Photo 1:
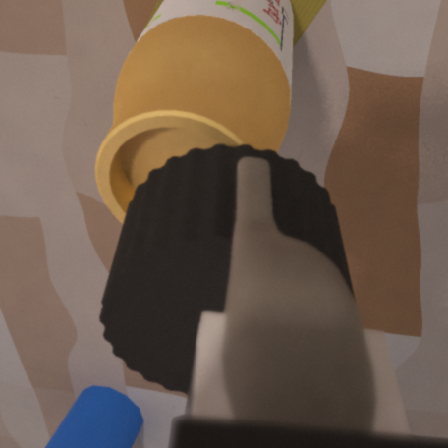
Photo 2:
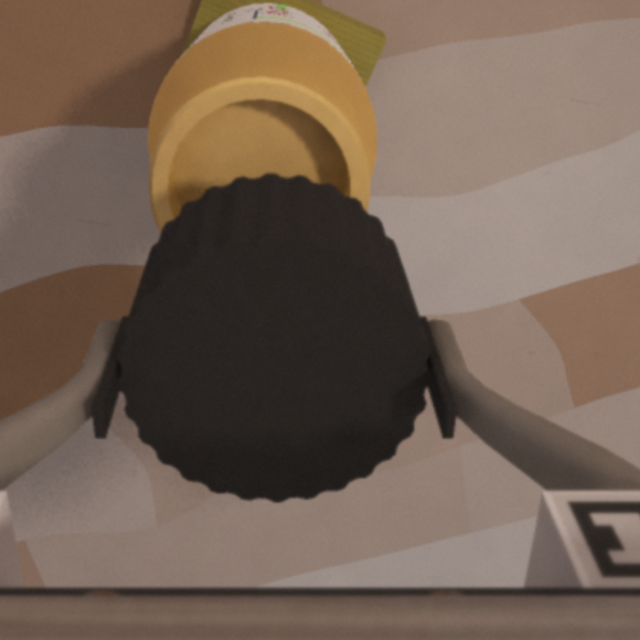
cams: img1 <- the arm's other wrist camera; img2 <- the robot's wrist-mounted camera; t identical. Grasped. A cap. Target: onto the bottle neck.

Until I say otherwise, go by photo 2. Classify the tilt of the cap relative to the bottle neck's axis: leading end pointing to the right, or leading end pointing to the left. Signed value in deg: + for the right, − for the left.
0

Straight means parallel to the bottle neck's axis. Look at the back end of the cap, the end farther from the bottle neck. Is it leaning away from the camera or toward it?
Away

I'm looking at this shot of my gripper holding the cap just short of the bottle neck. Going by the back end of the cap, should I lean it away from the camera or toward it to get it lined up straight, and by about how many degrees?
Toward the camera, 5°

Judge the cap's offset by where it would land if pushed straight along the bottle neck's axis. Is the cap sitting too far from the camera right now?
Yes

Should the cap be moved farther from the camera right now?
No
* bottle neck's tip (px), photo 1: (178, 188)
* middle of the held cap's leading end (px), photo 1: (231, 233)
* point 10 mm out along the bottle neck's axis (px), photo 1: (171, 209)
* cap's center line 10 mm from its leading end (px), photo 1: (231, 261)
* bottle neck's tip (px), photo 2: (259, 191)
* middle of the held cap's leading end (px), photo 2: (274, 298)
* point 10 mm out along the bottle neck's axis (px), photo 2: (258, 205)
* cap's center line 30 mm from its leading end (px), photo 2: (274, 379)
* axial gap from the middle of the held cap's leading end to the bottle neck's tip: 18.8 mm
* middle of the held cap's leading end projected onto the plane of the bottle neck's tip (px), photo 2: (274, 265)
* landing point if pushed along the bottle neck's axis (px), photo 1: (238, 189)
